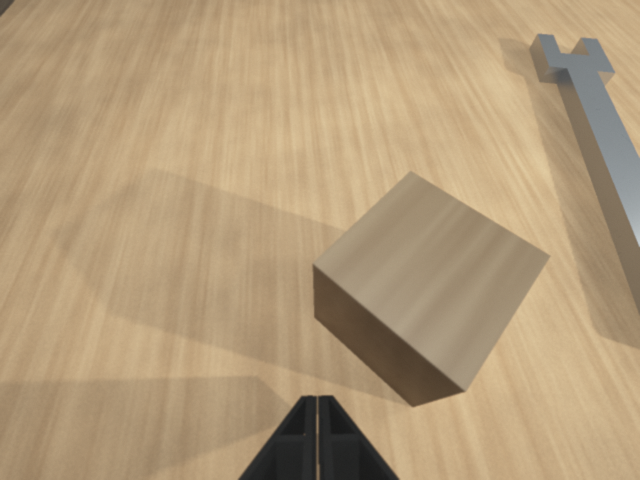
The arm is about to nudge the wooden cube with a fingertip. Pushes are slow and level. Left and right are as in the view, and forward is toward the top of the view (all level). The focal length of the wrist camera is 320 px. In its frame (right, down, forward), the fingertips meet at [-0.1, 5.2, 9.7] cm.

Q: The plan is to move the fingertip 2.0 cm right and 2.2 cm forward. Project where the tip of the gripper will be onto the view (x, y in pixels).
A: [376, 337]

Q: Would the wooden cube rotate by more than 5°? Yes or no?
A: No
